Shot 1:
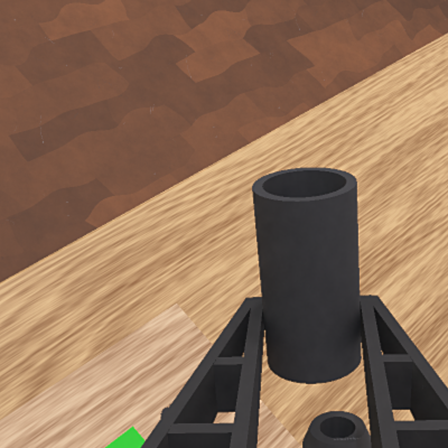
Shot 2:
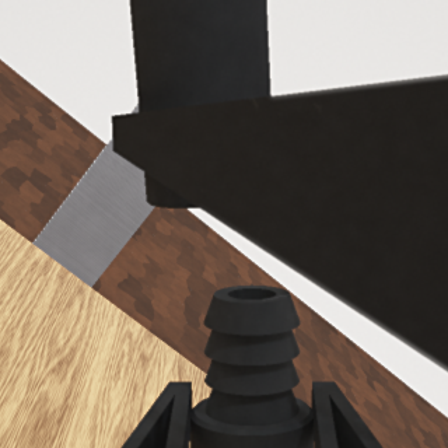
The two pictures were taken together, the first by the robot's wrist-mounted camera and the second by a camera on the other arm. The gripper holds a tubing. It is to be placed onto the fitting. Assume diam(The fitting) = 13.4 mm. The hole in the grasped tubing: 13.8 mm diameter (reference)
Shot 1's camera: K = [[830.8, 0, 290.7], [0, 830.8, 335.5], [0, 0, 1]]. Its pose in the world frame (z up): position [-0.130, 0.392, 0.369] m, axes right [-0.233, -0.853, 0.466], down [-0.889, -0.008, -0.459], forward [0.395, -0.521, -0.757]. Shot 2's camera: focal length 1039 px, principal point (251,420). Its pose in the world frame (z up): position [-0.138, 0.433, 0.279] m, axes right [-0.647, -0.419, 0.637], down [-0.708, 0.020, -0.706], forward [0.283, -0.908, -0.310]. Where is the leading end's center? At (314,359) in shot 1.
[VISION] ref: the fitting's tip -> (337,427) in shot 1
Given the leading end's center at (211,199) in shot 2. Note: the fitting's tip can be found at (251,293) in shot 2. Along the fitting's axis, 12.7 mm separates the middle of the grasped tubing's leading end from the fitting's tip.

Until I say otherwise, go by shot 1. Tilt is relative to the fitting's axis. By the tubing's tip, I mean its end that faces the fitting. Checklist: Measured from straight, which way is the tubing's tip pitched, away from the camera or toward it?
The tip is pitched 2° toward the camera.
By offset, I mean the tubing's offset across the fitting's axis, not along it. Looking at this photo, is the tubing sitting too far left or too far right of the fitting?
It's sitting too far left.
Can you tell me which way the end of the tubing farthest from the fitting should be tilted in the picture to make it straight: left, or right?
Right
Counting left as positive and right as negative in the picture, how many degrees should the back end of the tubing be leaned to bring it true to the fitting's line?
-2°
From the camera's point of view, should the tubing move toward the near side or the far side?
Toward the near side.
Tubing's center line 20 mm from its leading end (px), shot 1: (308,259)
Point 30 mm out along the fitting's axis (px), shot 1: (337,284)
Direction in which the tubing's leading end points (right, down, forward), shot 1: [0.06, 0.88, 0.48]
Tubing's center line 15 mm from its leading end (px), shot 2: (203,80)
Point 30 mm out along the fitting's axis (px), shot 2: (251,62)
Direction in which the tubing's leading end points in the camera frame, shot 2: [0.05, 0.94, 0.34]
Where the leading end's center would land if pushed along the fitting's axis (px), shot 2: (212,293)
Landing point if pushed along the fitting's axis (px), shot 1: (315,416)
